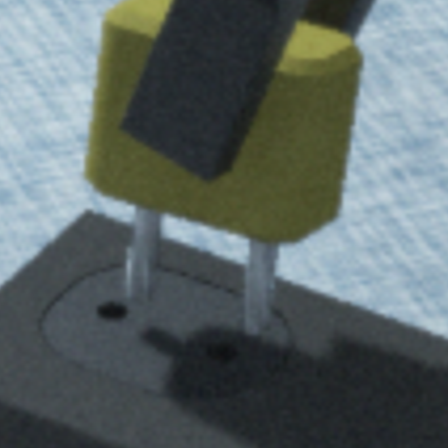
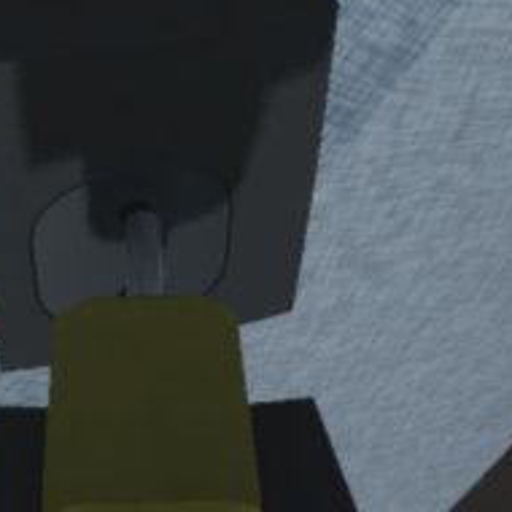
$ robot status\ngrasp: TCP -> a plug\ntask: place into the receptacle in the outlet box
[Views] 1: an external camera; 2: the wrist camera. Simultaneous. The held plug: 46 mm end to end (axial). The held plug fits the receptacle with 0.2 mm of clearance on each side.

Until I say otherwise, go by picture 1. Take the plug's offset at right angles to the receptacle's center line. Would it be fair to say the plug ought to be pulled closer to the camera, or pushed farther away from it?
pushed

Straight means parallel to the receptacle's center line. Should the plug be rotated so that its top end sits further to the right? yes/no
no

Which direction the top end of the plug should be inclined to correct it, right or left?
It should be inclined to the left.

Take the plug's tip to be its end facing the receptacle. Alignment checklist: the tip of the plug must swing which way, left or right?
right

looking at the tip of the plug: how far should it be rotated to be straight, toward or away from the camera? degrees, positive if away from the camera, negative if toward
+14°

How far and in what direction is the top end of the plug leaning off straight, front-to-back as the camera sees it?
14° away from the camera

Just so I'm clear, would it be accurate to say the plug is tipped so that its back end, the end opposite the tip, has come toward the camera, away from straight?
No

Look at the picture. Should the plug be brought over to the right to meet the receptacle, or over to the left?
left
